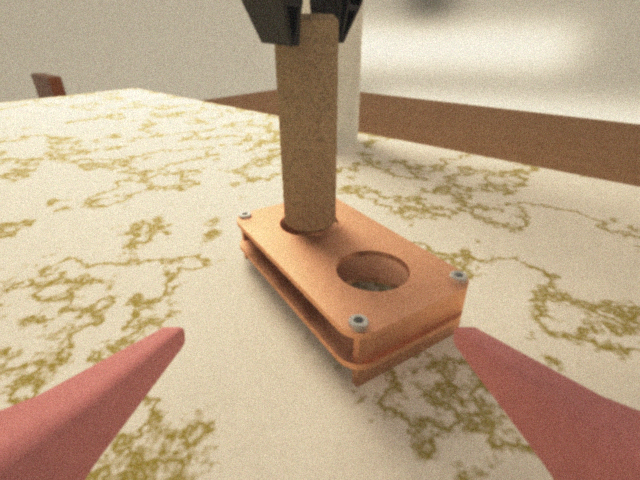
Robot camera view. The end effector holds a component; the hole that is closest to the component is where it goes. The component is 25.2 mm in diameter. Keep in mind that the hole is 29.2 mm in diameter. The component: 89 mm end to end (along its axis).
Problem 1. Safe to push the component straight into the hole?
Yes. It's lined up and straight, so slide it straight in.
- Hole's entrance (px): [309, 222]
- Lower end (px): [310, 222]
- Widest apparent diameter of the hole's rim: 59 px
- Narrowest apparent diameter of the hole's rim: 26 px
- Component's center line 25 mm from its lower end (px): [309, 174]
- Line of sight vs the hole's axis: 63 degrees
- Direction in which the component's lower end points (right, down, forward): [0.01, 0.87, 0.48]
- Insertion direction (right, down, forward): [0.01, 0.88, 0.48]
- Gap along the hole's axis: 0.2 mm
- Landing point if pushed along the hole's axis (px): [310, 222]
